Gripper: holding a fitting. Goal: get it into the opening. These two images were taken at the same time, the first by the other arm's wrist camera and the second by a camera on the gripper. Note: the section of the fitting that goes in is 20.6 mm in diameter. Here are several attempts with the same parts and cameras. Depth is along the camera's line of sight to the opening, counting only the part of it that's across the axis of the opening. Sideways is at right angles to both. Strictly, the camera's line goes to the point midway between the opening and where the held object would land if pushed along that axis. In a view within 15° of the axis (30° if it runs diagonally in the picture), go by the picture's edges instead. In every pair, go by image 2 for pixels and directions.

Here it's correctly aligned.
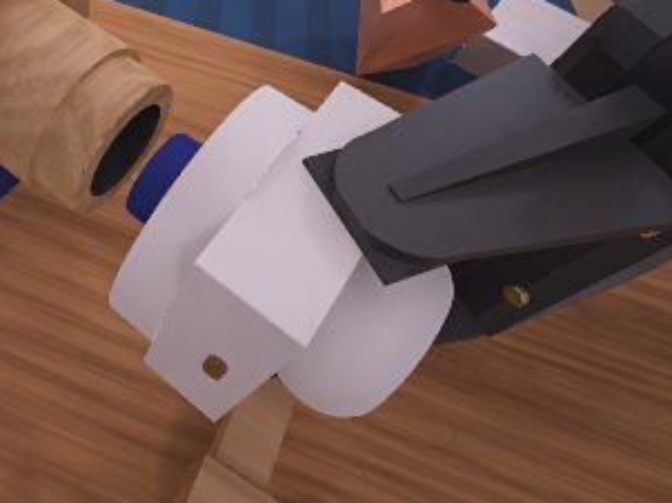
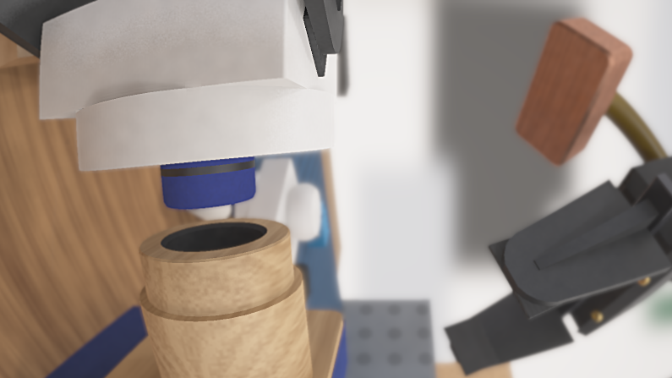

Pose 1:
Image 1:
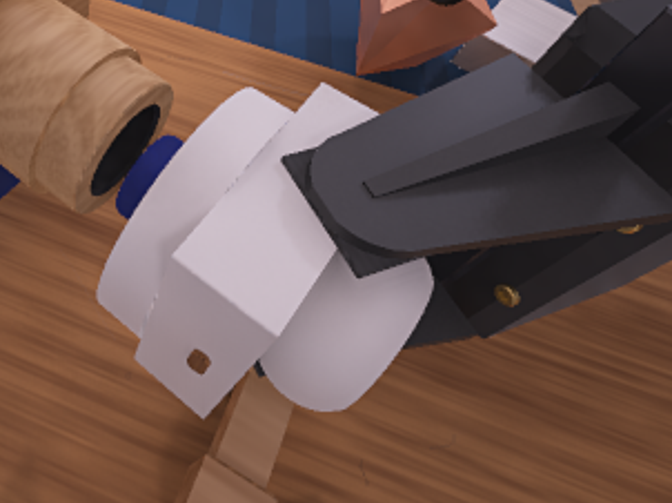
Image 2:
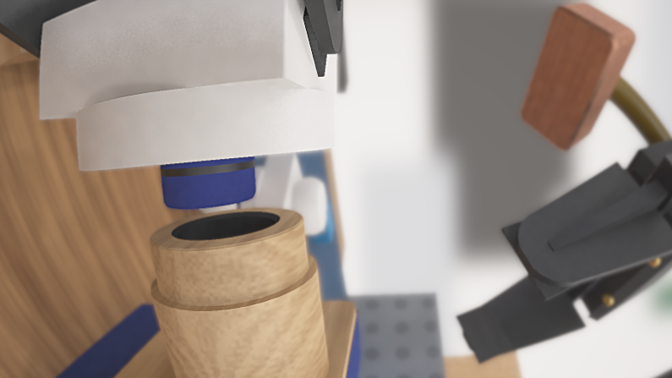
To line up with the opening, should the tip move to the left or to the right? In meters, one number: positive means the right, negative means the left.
+0.0027
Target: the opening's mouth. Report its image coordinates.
(225, 224)

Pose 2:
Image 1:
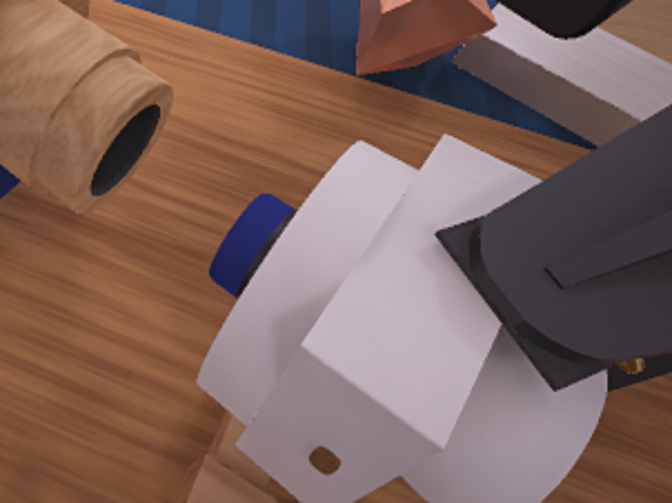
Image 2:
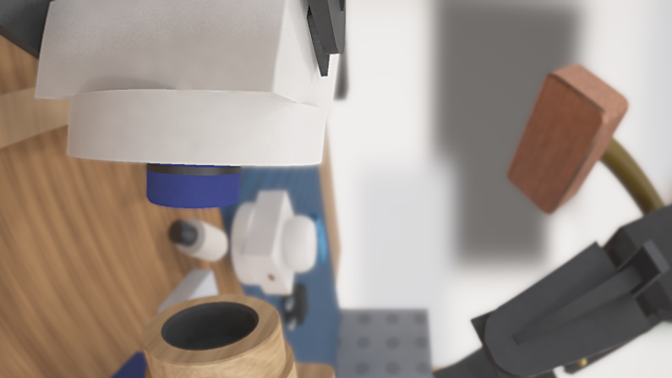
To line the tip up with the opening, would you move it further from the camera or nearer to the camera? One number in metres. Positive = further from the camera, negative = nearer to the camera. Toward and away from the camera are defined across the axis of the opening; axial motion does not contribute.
-0.0006
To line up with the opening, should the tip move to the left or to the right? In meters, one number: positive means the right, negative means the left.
-0.0004
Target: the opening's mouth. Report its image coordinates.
(209, 323)
